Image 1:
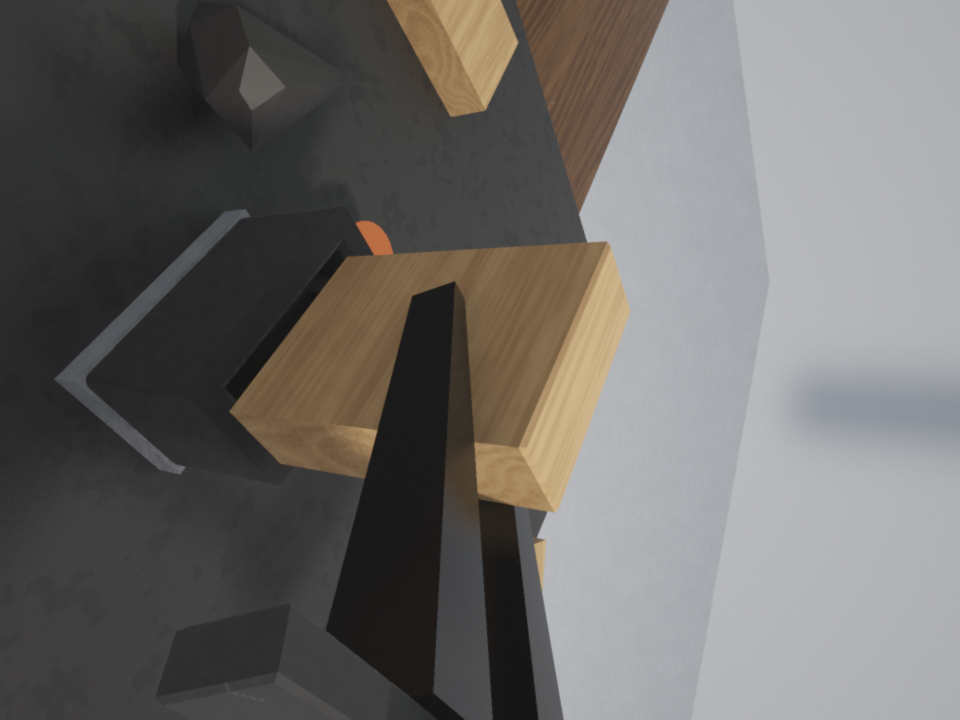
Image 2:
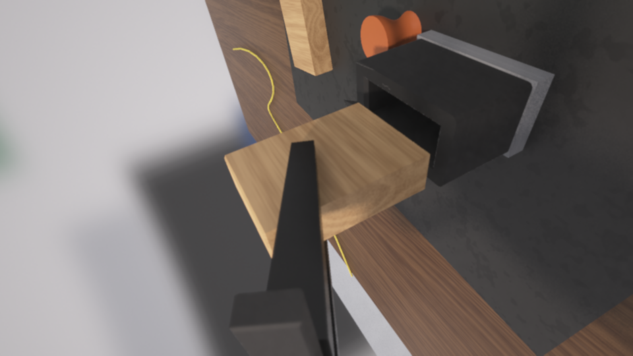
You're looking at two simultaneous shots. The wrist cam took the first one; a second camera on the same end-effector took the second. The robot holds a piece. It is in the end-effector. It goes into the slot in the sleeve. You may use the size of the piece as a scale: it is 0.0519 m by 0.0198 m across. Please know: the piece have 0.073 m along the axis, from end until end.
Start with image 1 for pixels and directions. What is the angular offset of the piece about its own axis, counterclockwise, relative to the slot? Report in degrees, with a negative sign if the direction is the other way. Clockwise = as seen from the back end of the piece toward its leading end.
+1

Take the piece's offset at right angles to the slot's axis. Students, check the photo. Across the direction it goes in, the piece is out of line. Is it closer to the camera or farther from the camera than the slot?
Closer

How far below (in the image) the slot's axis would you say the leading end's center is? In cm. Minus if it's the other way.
+0.4

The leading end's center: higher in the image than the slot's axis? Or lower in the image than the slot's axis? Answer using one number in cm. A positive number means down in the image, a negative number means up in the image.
+0.4

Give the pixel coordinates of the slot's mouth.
(312, 339)

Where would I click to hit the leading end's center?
(313, 354)

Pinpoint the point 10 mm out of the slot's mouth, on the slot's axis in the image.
(339, 340)

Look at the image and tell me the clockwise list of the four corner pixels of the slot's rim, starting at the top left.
(342, 247), (376, 301), (278, 440), (229, 387)

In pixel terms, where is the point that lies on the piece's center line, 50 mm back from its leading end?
(483, 363)

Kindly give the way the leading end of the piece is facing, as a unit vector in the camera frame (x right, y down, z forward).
[-0.85, -0.04, 0.53]

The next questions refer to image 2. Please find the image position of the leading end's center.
(390, 142)

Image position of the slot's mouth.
(395, 119)

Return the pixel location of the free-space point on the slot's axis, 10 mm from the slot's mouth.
(379, 126)

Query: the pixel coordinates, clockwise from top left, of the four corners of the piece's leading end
(360, 104), (430, 154), (425, 185), (361, 133)

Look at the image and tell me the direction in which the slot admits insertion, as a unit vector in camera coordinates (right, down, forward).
[0.88, -0.40, 0.27]

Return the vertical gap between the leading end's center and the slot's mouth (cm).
1.0 cm

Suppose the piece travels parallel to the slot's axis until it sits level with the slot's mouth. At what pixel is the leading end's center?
(407, 134)

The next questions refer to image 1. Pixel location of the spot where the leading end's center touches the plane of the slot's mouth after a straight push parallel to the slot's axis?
(286, 353)
